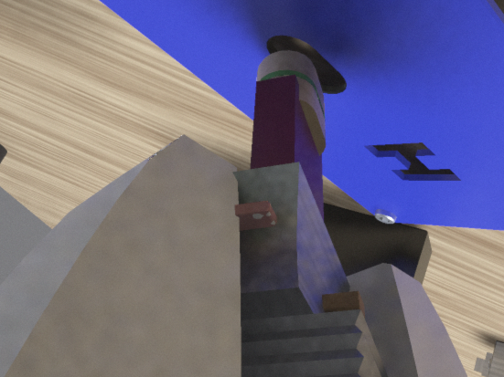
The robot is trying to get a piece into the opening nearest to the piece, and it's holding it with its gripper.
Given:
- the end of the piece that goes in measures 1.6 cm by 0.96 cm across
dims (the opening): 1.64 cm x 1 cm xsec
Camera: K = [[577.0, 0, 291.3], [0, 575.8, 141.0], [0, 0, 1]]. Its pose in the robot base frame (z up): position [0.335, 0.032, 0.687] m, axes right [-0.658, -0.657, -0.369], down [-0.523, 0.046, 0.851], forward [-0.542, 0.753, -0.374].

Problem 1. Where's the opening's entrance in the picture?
(306, 66)
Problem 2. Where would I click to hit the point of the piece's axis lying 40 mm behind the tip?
(288, 312)
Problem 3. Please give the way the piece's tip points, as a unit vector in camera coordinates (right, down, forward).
[0.01, -0.77, 0.64]
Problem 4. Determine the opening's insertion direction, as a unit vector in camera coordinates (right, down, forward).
[0.37, -0.85, 0.37]
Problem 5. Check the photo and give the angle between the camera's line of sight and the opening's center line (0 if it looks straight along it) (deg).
60.6°
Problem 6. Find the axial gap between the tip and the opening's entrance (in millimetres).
5.5 mm
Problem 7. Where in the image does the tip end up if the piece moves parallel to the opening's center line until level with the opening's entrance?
(303, 58)
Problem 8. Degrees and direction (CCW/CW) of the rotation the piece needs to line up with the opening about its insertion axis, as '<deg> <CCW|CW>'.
27.4 CCW
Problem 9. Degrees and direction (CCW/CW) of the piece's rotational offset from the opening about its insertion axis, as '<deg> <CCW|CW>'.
27.4 CW
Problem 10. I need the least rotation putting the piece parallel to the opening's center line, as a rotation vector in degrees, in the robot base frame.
[-26, 3, 0]
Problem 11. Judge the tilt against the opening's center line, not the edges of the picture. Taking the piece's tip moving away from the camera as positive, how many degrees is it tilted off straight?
20.5°
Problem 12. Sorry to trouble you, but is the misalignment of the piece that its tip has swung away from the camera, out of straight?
Yes
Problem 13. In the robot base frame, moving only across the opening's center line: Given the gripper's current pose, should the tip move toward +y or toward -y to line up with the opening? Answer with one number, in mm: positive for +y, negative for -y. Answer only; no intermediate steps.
1.0
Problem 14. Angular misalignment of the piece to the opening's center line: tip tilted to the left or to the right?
Left
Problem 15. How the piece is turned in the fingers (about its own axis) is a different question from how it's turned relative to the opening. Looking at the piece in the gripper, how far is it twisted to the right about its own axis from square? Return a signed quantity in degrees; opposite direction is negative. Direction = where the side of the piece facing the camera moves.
27.4
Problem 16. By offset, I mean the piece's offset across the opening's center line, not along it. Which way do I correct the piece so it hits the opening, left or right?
right
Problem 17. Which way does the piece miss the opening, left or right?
left
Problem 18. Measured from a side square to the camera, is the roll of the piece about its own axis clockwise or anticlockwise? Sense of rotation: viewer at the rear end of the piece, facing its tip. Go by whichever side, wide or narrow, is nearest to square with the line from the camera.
Anticlockwise
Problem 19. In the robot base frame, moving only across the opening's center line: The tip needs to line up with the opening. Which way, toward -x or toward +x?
-x
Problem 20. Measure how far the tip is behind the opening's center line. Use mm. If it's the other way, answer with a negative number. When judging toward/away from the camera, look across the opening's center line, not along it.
-2.0
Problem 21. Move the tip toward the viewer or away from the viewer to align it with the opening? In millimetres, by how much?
Away, 2.0 mm
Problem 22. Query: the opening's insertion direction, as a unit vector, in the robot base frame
[0.00, 0.00, -1.00]
